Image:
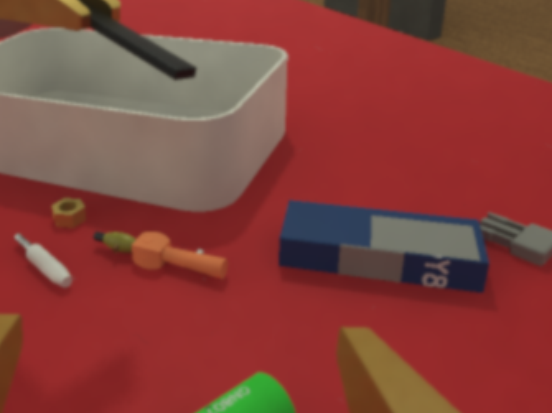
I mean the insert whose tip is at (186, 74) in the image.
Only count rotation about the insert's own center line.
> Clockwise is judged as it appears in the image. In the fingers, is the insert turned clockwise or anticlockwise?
Clockwise
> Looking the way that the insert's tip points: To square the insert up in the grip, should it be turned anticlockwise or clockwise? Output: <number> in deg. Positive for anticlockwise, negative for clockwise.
-10
